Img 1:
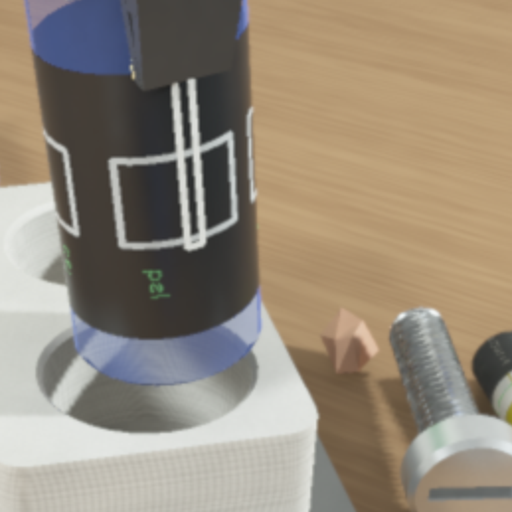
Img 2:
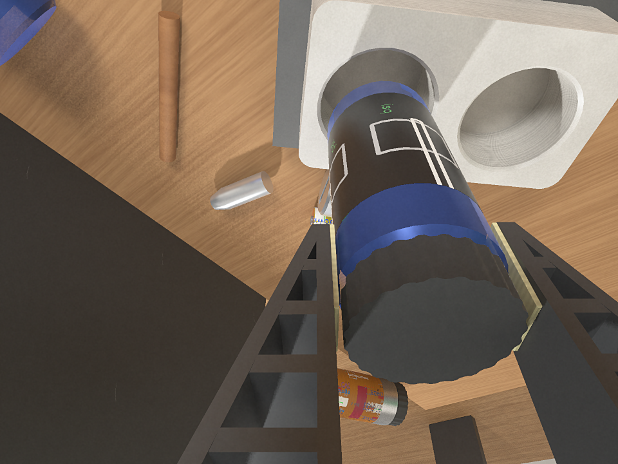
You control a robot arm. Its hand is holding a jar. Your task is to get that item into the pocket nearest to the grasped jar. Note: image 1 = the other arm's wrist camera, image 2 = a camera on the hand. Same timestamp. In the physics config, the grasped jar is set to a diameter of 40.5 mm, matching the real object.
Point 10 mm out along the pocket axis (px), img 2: [380, 122]
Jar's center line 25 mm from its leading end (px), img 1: [158, 234]

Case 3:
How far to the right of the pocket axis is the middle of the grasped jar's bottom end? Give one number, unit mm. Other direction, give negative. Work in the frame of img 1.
+5
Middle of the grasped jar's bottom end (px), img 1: [168, 335]

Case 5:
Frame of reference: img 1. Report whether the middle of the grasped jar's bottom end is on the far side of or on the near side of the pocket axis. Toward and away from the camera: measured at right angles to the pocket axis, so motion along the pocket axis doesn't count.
Far side
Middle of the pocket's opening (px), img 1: [146, 367]
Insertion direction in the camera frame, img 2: [0.01, -0.71, 0.70]
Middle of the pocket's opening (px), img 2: [377, 109]
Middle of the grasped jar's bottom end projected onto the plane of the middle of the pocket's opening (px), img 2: [375, 120]
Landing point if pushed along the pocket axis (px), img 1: [167, 363]
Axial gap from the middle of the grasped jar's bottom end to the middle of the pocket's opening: 7 mm
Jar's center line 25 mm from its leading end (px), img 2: [386, 162]
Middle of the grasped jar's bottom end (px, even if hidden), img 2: [377, 129]

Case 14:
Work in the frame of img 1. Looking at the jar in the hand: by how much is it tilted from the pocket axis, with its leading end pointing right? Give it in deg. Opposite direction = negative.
+5
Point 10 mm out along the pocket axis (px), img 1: [146, 329]
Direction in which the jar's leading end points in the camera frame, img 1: [0.11, 0.76, 0.64]
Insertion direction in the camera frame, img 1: [0.03, 0.78, 0.63]

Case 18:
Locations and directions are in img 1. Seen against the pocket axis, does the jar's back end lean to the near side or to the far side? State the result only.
Near side

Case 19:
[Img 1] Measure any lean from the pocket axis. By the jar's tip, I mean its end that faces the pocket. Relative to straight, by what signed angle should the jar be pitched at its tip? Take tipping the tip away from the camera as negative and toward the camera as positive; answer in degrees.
+2°

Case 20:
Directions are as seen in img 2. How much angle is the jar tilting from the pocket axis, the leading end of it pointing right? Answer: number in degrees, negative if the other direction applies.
-1
